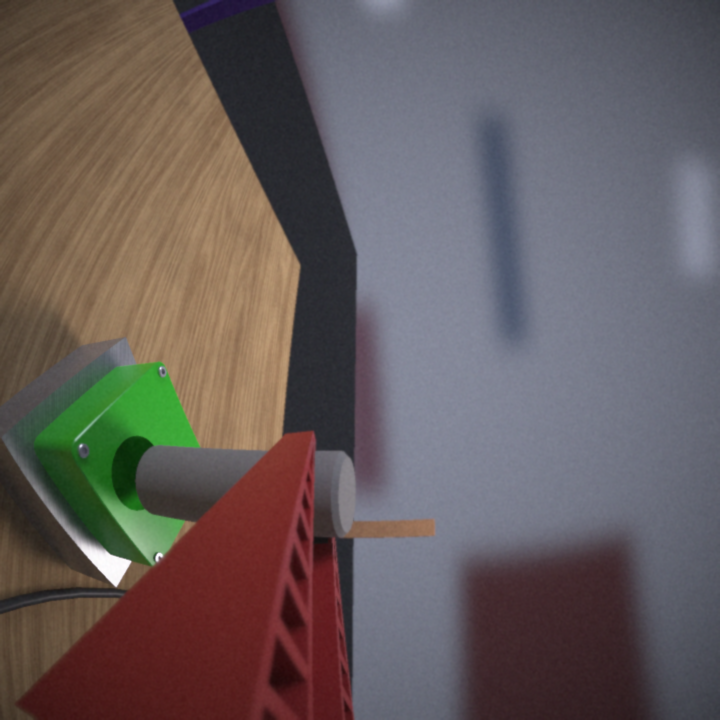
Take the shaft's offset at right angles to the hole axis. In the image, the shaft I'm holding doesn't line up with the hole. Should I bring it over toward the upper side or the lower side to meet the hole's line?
upper
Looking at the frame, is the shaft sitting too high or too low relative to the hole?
Too low
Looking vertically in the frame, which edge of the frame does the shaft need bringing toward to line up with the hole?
The top edge
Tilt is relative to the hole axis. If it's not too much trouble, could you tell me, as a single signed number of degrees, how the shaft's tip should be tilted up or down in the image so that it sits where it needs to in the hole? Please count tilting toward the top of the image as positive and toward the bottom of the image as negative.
-2°
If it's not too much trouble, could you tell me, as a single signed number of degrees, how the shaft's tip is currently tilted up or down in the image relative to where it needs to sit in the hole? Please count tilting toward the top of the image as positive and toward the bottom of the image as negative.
+2°
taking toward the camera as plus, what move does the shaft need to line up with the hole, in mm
+1.4 mm
